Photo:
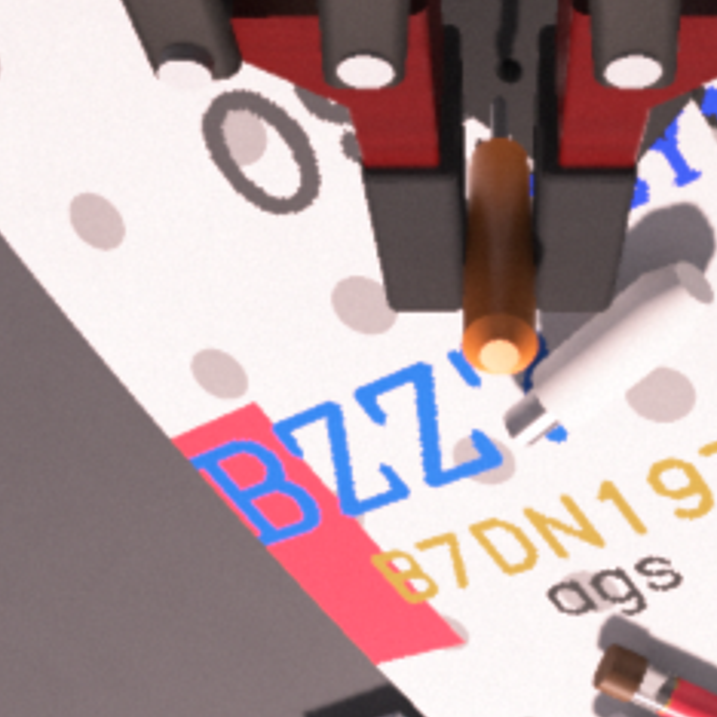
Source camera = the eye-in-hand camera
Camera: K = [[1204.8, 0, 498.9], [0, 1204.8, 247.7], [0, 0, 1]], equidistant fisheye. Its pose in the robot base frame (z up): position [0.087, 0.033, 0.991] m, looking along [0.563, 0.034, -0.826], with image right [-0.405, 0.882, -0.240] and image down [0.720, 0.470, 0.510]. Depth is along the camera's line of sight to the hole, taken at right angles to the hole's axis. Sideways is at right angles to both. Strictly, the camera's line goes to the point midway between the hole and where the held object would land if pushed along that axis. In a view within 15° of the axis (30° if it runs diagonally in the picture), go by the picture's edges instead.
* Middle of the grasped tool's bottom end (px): [499, 95]
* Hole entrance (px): [509, 70]
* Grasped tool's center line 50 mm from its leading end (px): [499, 273]
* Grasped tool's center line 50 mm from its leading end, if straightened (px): [397, 267]
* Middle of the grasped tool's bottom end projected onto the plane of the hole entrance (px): [503, 88]
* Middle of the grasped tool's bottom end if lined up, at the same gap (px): [505, 77]

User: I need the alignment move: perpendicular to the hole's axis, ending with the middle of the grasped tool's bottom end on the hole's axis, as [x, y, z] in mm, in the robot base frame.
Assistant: [-3.3, -0.5, 0.0]

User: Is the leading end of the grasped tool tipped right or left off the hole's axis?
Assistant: Left

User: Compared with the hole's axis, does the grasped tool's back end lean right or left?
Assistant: Right

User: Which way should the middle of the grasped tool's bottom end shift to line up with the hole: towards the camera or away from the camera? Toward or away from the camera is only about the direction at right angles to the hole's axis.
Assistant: Towards

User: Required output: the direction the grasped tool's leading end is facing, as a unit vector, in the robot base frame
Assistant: [0.10, -0.22, -0.97]

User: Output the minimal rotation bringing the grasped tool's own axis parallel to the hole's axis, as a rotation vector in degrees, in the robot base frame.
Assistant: [13, 6, 0]

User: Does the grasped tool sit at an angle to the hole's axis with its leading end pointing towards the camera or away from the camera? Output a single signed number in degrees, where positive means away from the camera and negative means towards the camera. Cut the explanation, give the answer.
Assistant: 6.8

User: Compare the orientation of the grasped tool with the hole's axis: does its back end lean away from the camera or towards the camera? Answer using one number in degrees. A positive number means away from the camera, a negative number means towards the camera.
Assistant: -6.8
